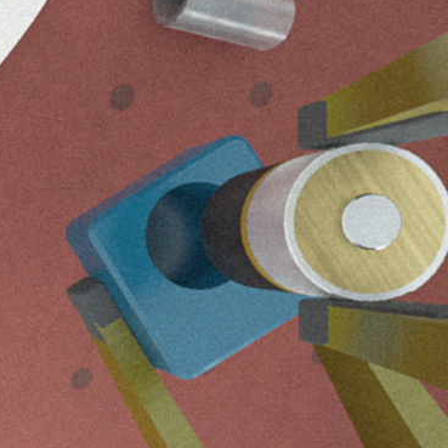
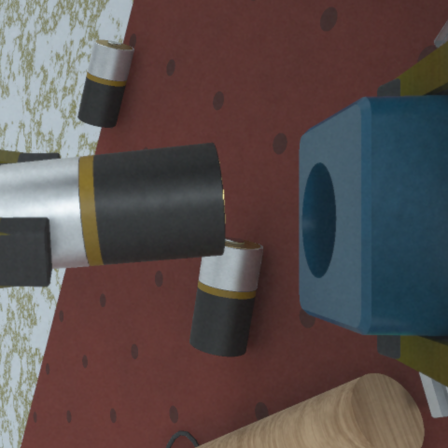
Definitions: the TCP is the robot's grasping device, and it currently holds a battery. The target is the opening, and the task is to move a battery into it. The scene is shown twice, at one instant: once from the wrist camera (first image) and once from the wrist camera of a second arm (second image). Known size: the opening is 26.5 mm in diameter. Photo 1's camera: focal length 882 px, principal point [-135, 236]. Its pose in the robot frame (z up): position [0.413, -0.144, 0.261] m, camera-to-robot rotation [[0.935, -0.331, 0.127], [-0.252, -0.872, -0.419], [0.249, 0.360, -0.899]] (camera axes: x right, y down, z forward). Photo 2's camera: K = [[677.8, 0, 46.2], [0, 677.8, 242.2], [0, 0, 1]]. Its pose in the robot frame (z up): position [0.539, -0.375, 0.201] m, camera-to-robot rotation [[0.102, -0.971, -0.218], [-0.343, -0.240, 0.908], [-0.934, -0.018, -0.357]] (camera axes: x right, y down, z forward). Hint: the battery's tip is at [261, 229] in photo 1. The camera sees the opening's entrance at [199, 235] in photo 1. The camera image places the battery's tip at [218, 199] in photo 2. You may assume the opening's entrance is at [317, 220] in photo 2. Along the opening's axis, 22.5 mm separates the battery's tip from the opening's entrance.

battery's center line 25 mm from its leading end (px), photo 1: [307, 226]
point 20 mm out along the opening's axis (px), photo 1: [233, 234]
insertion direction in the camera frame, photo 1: [0.00, 0.02, 1.00]
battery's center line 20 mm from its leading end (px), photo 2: [131, 207]
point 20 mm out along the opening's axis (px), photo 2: [228, 220]
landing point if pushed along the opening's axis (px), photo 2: [320, 198]
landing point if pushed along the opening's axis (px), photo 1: [220, 231]

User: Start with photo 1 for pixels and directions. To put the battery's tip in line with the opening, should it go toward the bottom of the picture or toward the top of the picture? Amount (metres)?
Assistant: 0.0007 m down

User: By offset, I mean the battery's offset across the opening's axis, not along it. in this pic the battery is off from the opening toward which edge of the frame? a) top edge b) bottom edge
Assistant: a

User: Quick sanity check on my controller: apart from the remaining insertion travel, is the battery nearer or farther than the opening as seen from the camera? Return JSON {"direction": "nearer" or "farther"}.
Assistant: {"direction": "farther"}

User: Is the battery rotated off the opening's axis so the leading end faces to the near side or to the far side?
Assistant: far side
